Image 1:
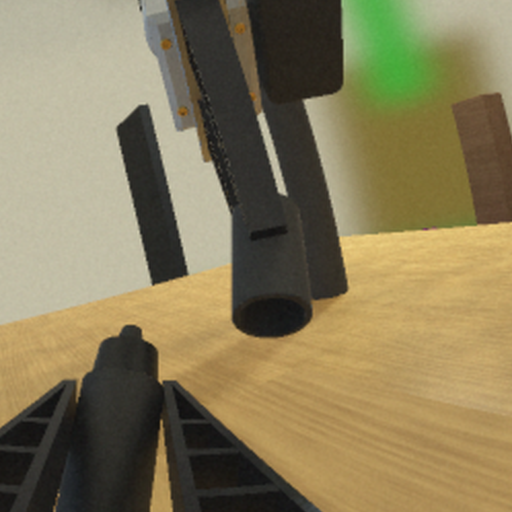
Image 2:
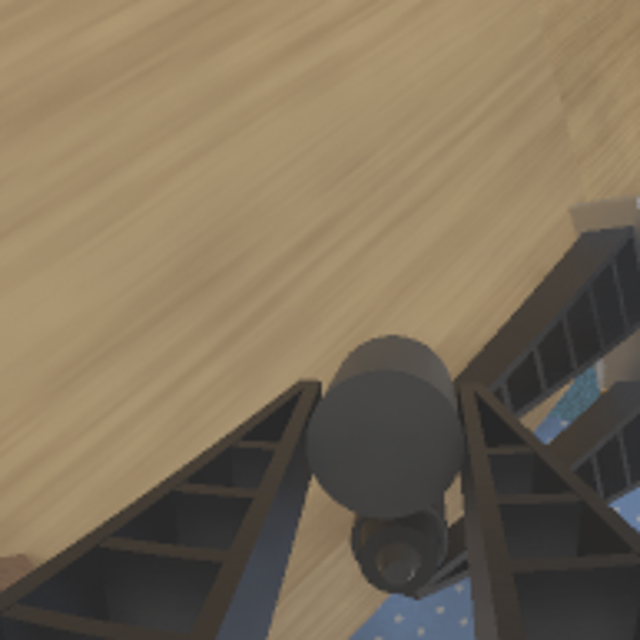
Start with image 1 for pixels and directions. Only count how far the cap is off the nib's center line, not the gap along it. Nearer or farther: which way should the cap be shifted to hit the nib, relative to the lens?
Farther
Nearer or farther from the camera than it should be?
nearer
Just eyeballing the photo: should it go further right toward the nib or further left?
It should go further left.
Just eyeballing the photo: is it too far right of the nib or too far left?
It's too far right.
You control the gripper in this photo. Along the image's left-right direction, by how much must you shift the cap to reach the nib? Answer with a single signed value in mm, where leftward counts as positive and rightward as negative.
+33.8 mm
